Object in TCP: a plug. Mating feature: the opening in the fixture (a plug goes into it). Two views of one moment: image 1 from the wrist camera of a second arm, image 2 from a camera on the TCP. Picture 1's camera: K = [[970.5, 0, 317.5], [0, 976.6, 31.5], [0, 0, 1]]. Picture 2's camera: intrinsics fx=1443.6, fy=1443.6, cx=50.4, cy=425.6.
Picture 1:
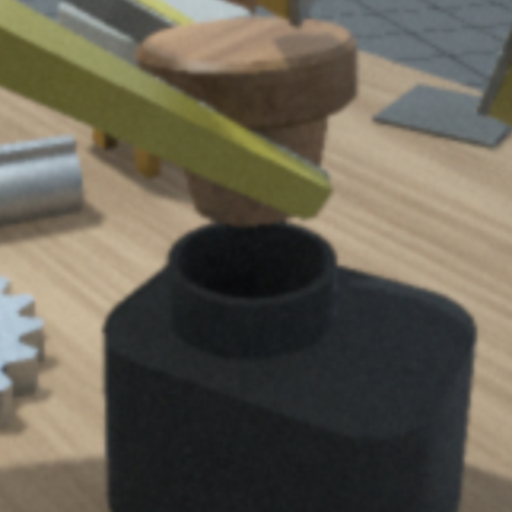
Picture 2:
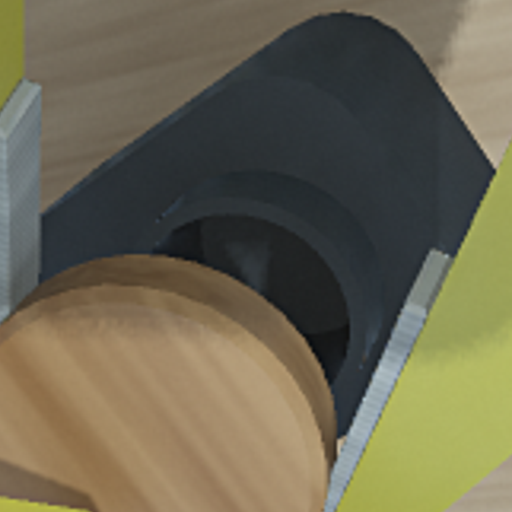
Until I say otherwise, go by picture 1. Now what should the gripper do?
Swing the plug's tail end 4.0 degrees right and 4.6 degrees towards the camera, pivoting on its leading end. Shift the plug 1.5 mm away from the camera. Then push it straight in.
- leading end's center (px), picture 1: [254, 200]
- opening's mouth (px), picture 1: [252, 257]
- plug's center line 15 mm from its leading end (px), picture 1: [249, 95]
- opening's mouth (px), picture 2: [238, 321]
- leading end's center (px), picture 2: [192, 355]
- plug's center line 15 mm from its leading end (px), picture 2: [153, 427]
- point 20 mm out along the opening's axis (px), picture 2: [170, 413]
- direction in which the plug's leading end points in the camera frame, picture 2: [0.29, -0.43, 0.85]
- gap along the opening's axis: 9.7 mm
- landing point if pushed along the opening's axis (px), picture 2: [223, 314]
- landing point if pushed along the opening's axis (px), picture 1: [253, 263]

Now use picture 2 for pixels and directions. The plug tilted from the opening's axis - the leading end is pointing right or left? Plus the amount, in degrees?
5.8 degrees left
